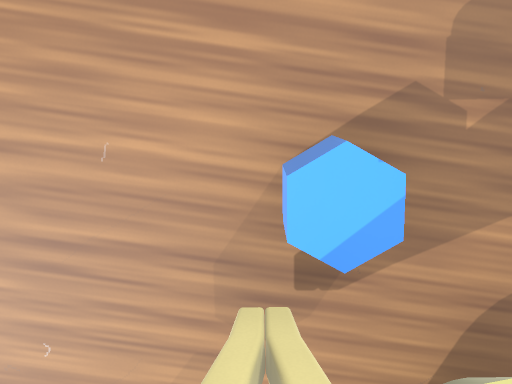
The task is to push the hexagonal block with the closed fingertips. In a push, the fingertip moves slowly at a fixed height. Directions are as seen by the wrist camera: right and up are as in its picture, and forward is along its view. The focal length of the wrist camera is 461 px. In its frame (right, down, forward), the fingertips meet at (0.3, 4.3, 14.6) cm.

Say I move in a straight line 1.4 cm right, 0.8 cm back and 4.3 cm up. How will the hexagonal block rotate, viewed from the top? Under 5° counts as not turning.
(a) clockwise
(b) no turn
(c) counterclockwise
a

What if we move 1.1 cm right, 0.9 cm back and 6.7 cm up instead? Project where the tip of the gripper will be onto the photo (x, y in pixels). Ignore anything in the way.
(301, 108)

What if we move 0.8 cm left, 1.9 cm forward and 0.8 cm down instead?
(240, 333)

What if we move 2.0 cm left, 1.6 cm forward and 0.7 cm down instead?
(208, 333)
